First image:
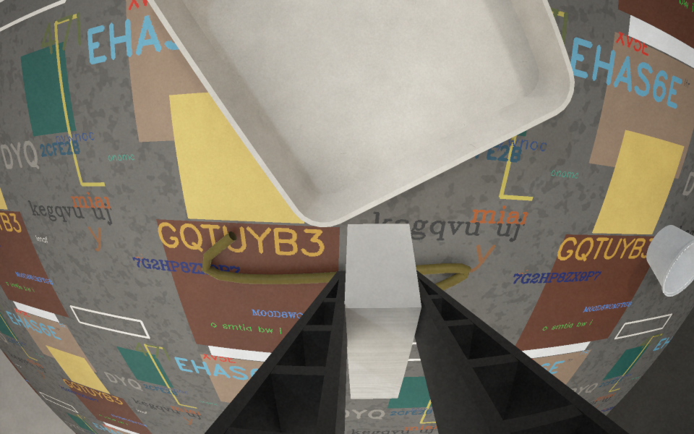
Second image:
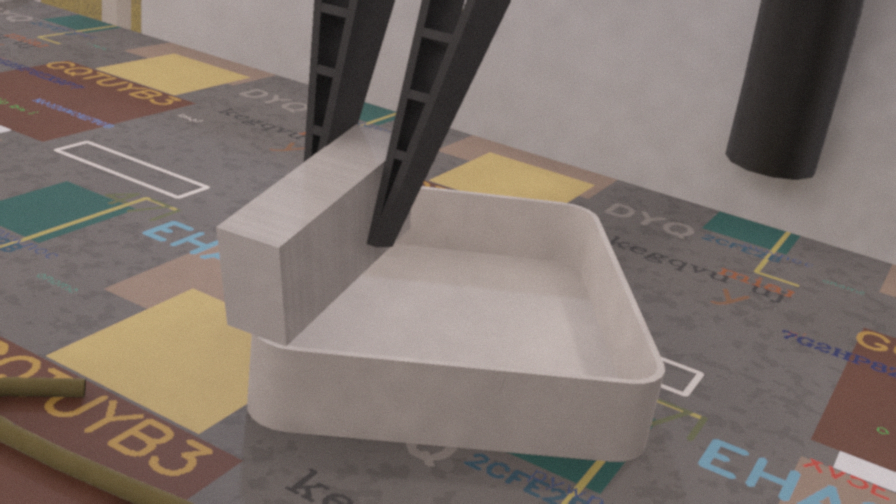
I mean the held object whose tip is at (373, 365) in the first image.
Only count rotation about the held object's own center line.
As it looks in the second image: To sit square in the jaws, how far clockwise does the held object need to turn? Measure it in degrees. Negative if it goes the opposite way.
+1
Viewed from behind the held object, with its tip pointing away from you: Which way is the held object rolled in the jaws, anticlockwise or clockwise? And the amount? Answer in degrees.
Clockwise, 1°
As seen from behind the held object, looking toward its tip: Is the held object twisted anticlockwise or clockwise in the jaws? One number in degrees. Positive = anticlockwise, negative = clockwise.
-1
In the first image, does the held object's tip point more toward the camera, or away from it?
Away
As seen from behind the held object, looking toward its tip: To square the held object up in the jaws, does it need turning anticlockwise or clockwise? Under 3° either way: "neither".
neither
